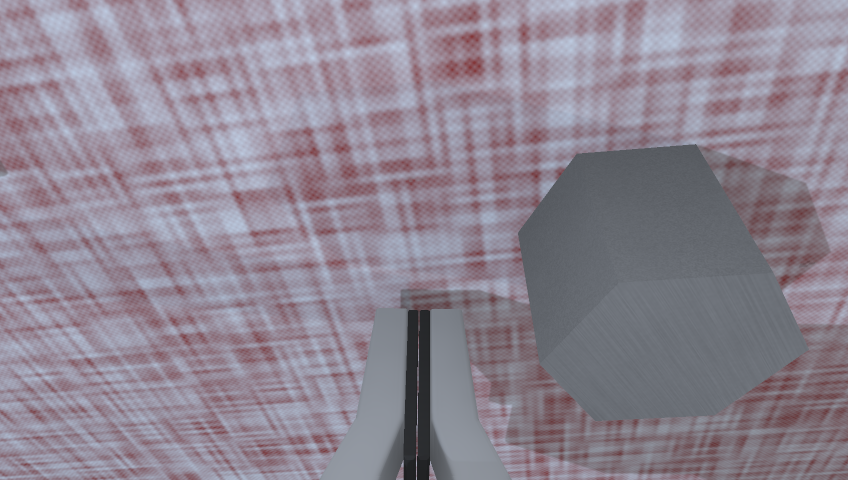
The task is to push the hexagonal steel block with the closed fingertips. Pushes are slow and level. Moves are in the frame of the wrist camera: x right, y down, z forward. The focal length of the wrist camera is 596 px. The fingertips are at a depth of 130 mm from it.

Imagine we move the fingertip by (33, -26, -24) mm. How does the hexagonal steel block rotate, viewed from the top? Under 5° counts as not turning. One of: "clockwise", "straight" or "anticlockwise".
clockwise

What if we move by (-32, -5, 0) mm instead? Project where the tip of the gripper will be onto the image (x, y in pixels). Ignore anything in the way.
(271, 307)
